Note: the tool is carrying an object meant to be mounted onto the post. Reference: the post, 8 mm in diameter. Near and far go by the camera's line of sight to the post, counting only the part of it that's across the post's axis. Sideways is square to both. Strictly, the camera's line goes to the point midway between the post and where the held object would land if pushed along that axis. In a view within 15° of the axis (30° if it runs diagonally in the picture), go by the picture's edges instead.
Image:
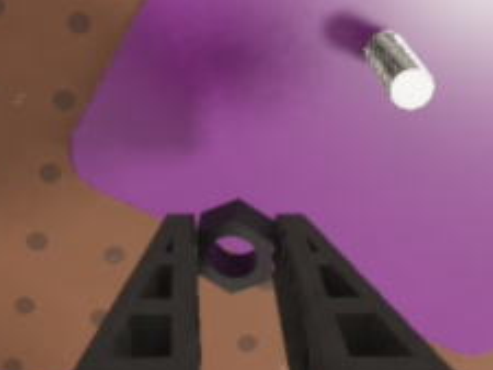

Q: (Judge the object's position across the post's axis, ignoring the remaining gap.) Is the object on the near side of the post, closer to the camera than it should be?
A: No
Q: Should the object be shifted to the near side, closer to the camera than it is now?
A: Yes
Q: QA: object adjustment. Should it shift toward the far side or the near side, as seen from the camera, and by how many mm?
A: Near side, 9 mm
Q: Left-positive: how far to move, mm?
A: -37 mm
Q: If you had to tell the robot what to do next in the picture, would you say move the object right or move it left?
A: I'd say move it right.
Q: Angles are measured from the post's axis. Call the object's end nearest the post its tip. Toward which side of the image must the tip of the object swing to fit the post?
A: Left
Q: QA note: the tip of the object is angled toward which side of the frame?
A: Right
